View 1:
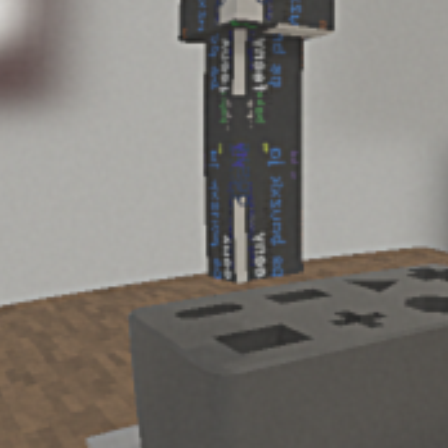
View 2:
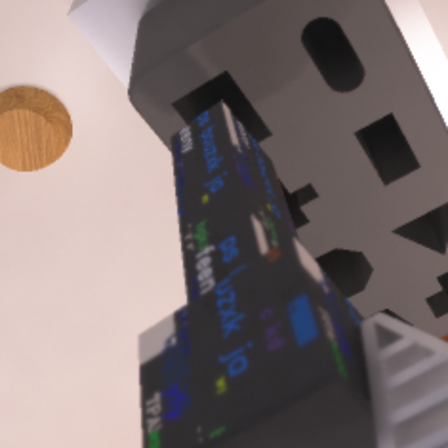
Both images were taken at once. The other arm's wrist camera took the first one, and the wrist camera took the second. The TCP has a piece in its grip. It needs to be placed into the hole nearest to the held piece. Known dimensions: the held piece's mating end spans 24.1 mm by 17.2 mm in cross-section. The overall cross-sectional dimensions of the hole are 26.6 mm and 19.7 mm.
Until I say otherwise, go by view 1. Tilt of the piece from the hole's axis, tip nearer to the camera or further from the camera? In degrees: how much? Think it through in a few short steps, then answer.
If it were straight, the piece would be seen about 77° from end-on
It's seen about 80° from end-on
Its tail end leans 80 - 77 = 3° further from the camera, so its tip points nearer to the camera
So: 3° nearer
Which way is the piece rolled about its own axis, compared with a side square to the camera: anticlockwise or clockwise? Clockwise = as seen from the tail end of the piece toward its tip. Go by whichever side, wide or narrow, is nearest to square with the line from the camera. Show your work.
Across its tip, its midline runs from (221, 279) to (286, 269)
Square to the camera, that would run from (216, 276) to (294, 272)
So it's rolled about 33° anticlockwise
So: anticlockwise
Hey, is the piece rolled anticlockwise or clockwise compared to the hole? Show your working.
Across its tip, its midline runs from (221, 279) to (286, 269)
Matched to the hole, that would run from (220, 279) to (288, 269)
So it's rolled about 3° anticlockwise
So: anticlockwise
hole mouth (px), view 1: (262, 338)
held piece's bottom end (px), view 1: (255, 274)
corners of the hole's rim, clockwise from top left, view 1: (211, 337), (281, 323), (314, 338), (241, 354)
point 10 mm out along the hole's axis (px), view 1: (262, 307)
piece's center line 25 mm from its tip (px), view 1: (253, 192)
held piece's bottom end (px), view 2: (222, 149)
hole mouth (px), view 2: (222, 119)
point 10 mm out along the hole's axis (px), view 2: (224, 135)
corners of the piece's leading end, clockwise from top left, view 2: (170, 137), (221, 100), (272, 160), (222, 194)
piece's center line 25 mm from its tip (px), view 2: (233, 198)
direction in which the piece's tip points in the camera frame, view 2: [-0.15, -0.62, 0.77]
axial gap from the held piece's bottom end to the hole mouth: 21.0 mm
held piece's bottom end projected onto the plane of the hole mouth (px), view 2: (218, 113)
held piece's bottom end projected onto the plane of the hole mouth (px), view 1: (255, 339)
